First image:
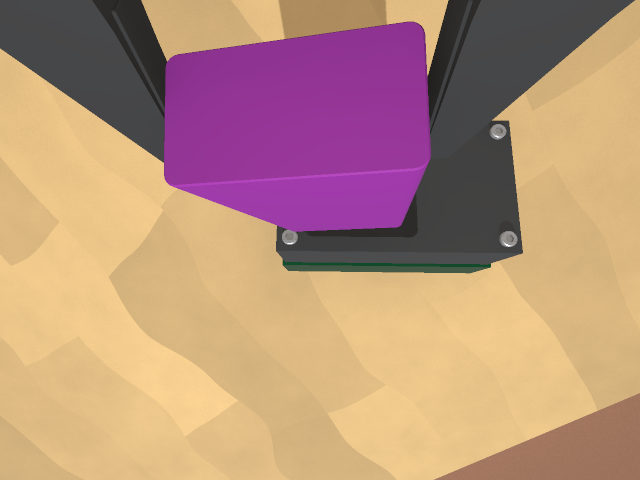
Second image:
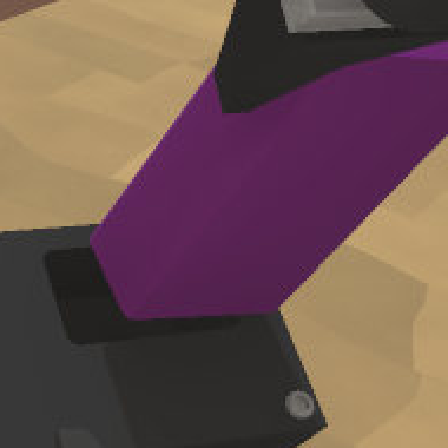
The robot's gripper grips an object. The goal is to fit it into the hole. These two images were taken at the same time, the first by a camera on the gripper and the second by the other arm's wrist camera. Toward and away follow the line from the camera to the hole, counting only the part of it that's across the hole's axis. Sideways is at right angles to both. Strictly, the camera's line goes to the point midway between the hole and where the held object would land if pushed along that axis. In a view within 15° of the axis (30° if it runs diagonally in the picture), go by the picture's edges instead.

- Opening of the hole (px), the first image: (360, 207)
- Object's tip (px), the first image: (343, 199)
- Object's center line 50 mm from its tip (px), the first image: (320, 161)
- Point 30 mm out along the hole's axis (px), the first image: (369, 179)
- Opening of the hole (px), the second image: (141, 288)
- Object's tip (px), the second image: (183, 274)
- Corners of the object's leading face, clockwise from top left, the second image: (85, 236), (235, 234), (279, 313), (125, 320)
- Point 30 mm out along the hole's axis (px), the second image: (196, 224)
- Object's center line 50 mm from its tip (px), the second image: (307, 128)
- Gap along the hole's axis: 7.2 mm
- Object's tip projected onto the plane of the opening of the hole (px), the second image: (170, 289)
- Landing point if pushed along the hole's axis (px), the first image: (342, 205)

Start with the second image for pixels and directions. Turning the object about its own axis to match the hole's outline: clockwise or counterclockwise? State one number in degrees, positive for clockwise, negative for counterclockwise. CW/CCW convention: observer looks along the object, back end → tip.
1

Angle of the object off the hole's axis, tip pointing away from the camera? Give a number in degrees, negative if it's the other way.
-12

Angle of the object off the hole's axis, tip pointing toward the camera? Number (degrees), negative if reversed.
12

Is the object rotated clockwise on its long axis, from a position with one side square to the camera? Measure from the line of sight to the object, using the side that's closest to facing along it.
Yes

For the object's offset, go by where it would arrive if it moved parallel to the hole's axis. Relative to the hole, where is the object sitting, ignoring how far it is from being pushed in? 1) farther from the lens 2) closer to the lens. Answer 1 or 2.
1
